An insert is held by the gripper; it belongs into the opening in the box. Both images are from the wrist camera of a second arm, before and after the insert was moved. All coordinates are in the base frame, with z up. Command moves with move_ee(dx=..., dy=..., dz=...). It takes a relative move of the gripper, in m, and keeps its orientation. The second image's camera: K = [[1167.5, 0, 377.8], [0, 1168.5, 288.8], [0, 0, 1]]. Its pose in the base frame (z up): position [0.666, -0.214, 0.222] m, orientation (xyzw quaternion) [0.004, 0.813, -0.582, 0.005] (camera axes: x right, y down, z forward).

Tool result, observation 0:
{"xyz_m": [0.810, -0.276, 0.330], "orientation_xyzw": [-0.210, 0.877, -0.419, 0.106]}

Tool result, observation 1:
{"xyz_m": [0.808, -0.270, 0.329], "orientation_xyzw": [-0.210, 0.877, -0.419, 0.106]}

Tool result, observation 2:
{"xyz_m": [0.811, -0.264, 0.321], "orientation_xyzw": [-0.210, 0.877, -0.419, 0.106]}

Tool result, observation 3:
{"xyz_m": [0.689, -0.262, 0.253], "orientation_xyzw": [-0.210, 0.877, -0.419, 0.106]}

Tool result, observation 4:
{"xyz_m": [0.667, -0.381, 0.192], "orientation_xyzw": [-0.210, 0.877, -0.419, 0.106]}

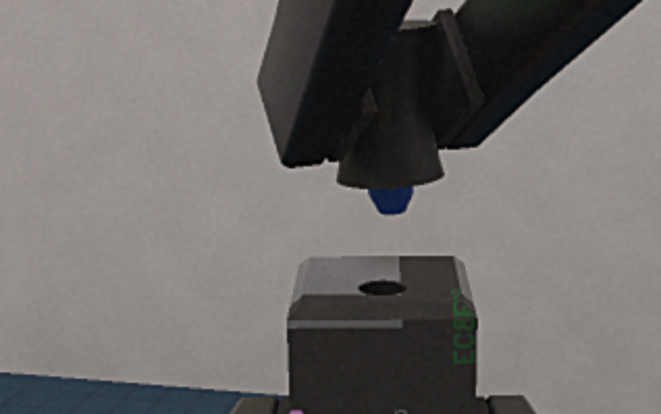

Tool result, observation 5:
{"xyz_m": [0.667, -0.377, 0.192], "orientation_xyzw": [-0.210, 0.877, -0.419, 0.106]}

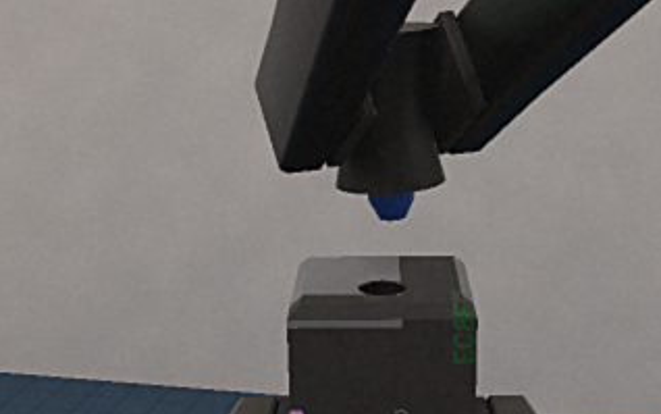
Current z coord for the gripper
0.192
